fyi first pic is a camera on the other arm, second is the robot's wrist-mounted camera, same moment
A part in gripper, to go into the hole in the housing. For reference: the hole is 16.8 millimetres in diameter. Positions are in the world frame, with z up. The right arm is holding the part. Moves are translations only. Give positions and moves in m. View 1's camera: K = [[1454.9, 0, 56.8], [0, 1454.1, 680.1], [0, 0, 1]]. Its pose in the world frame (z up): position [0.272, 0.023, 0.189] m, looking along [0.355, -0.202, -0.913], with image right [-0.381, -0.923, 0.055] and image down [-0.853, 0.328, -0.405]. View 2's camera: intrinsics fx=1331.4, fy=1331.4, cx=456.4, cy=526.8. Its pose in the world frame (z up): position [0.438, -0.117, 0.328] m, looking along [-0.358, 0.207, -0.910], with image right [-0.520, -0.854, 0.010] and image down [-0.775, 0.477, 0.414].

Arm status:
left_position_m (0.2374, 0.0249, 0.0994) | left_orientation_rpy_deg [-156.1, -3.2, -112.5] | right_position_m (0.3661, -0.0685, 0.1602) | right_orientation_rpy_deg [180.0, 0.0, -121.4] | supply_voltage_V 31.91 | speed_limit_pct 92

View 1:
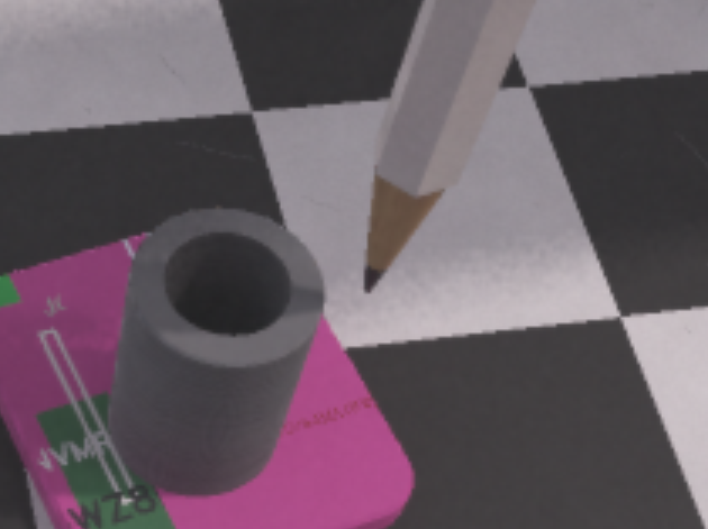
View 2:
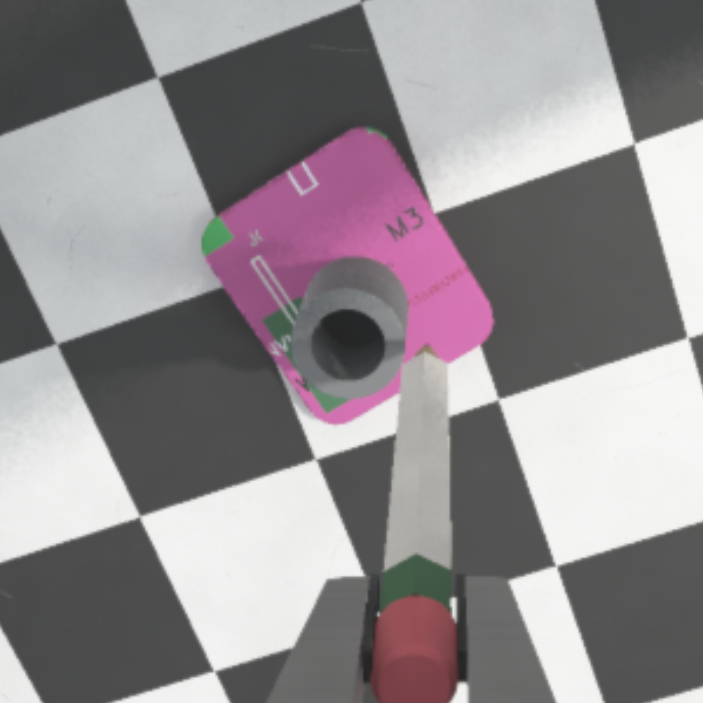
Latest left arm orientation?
[-156.1, -3.2, -112.5]
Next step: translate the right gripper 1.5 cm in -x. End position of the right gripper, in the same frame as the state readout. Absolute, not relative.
(0.3511, -0.0685, 0.1602)
